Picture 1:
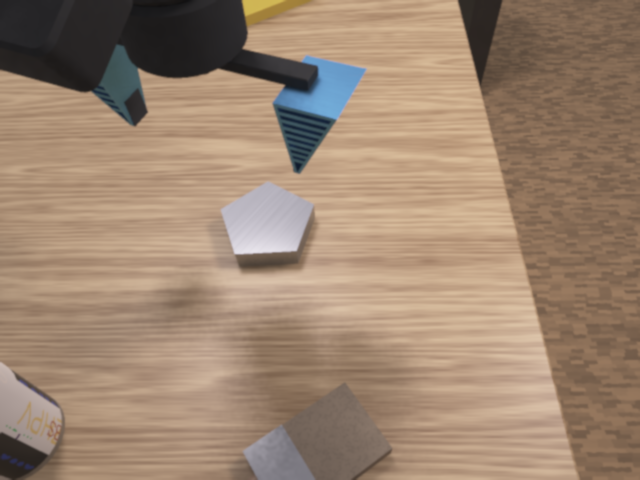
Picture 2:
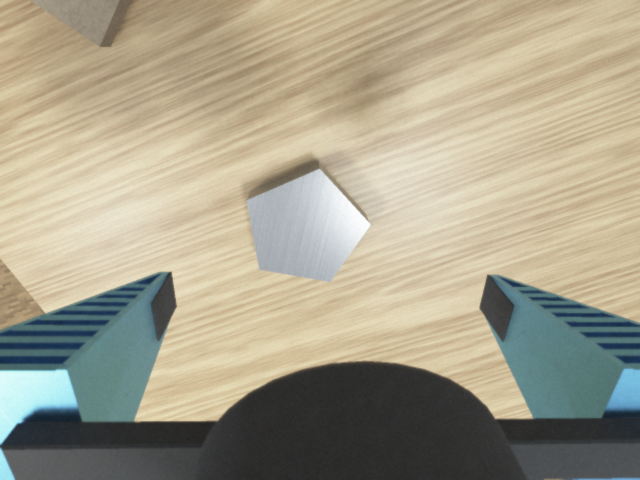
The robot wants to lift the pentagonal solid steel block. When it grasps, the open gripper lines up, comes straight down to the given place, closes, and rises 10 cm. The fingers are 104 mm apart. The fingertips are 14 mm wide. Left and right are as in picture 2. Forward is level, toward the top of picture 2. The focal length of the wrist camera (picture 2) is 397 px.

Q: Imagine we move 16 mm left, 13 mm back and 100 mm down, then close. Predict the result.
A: It's held firmly, and lifts cleanly.

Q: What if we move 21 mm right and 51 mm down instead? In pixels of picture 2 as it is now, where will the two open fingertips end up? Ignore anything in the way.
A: (256, 227) and (483, 230)

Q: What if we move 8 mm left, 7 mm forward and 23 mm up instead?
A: (117, 314) and (493, 316)
